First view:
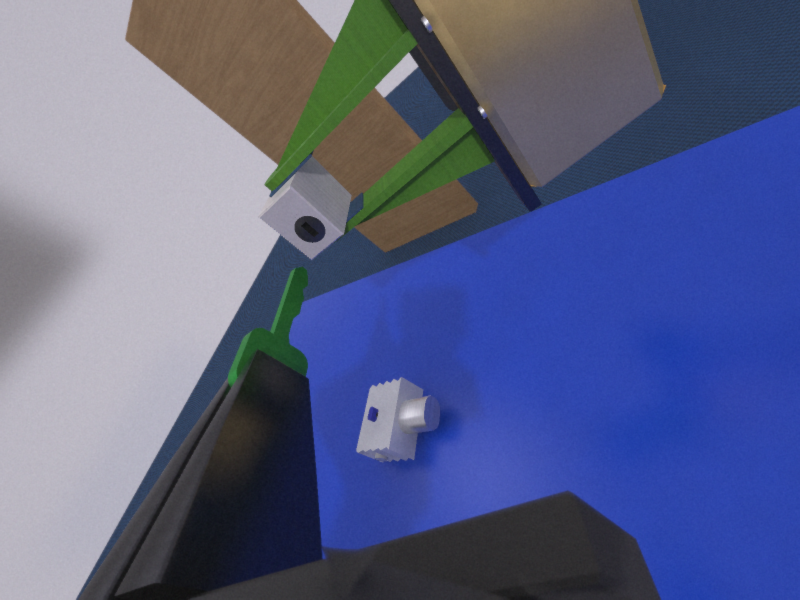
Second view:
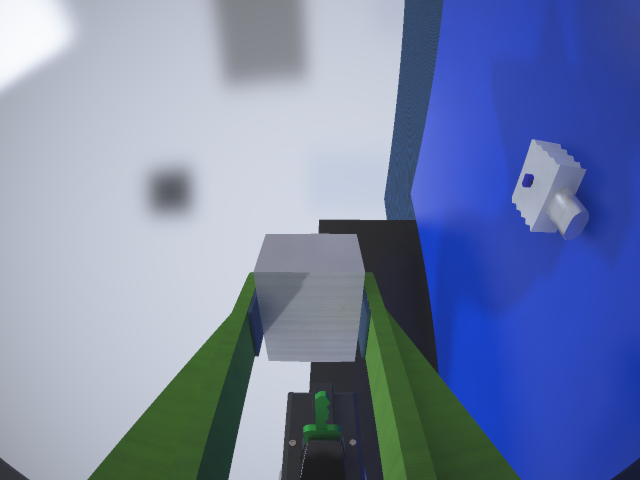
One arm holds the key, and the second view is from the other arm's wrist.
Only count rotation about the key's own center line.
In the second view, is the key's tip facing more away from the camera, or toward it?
Toward

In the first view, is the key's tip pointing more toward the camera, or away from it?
Away
